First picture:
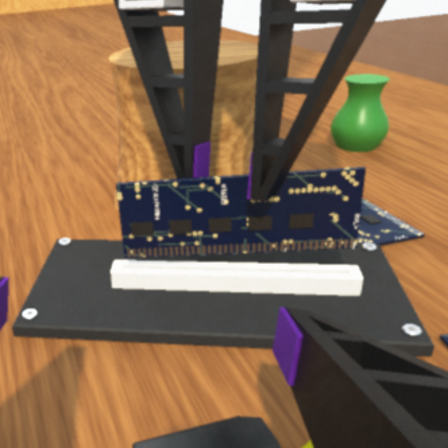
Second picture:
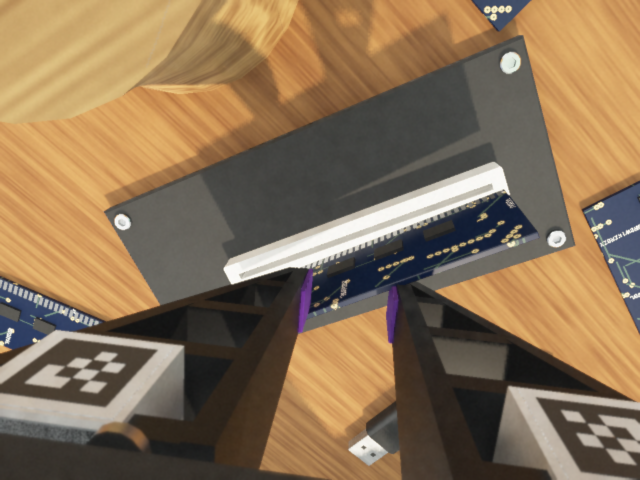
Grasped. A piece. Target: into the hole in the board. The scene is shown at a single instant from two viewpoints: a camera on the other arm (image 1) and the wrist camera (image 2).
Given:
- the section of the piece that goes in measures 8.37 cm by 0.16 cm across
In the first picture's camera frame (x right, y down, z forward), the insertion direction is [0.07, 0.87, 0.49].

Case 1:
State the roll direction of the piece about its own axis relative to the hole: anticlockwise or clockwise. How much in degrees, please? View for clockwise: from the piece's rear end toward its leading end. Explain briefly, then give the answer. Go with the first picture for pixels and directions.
Across its leading end, its midline runs from (129, 257) to (350, 247)
Matched to the hole, that would run from (130, 254) to (351, 250)
So it's rolled about 3° anticlockwise
Final answer: 3° anticlockwise
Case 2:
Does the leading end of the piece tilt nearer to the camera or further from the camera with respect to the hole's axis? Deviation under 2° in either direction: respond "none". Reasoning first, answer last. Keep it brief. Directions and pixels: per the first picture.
If it were straight, the piece would be seen about 61° from end-on
It's seen about 60° from end-on
Its rear end leans 61 - 60 = 1° nearer to the camera, so its leading end points further from the camera
Final answer: none
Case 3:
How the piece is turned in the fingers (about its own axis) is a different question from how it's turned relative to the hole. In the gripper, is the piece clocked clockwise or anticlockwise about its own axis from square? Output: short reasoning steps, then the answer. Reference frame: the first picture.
Across its leading end, its midline runs from (129, 257) to (350, 247)
Square in the fingers, that would run from (145, 232) to (349, 277)
So it's rolled about 30° anticlockwise
Final answer: Anticlockwise
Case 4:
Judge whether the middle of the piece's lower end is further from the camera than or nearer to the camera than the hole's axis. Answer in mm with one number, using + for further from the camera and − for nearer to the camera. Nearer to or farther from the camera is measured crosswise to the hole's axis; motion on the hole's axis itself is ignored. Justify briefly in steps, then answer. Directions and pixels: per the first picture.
The first picture: leading end at (236, 252), hole at (231, 269)
The second picture: leading end at (364, 244), hole at (358, 234)
Let g be the gap along the axis, d the offset away from the first picture's camera, and s the offset to the right in the first picture
s ≈ 1.4 mm
In the first picture it looks 6.3 mm out along the axis: 0.86 g + 0.51 d = 6.3
In the second picture it looks 3.2 mm out along the axis: 0.37 g - 0.88 d - 0.29 s = 3.2
Solving: g = 7.8 mm, d = -0.8 mm
Final answer: -0.8
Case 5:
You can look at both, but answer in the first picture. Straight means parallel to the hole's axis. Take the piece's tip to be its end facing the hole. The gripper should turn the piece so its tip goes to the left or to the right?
So the tip goes to the left.
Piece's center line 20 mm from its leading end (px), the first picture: (236, 203)
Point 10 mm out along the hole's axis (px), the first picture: (232, 246)
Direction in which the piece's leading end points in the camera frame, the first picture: [0.12, 0.86, 0.49]
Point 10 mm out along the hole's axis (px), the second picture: (358, 246)
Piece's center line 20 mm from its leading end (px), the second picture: (361, 276)
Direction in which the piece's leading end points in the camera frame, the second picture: [0.11, -0.40, 0.91]
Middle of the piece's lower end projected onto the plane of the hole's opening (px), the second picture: (363, 235)
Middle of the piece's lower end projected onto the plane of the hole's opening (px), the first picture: (235, 270)
